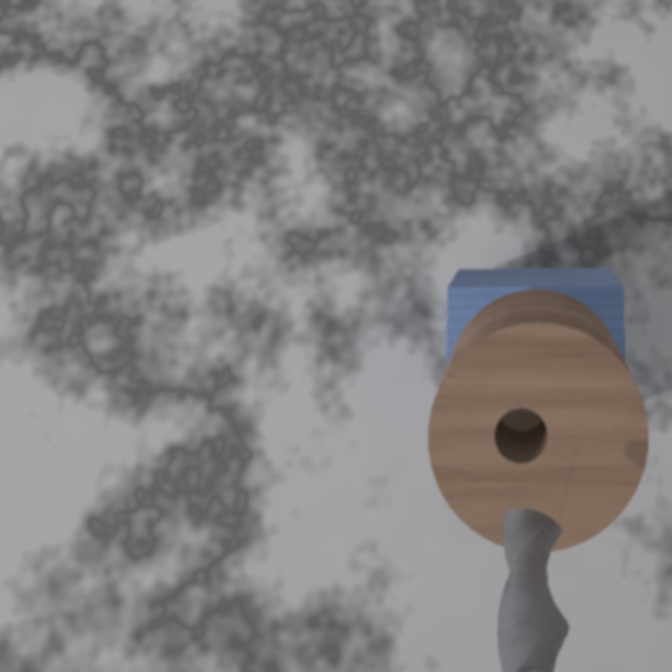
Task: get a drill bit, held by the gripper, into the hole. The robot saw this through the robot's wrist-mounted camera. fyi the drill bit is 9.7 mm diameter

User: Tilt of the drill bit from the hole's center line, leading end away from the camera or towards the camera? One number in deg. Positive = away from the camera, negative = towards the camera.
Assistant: -5
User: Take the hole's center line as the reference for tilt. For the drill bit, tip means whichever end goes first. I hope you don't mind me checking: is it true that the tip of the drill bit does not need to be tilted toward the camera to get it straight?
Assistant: Yes
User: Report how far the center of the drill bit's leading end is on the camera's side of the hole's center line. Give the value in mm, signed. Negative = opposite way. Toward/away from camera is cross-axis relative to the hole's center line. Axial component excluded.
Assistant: -8.9
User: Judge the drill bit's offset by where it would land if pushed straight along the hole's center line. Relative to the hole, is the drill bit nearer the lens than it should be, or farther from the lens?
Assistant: Farther
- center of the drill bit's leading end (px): (532, 523)
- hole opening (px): (521, 435)
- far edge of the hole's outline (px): (520, 463)
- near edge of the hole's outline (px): (521, 408)
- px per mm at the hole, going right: 5.4
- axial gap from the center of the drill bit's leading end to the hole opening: 16.0 mm
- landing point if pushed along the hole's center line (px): (531, 485)
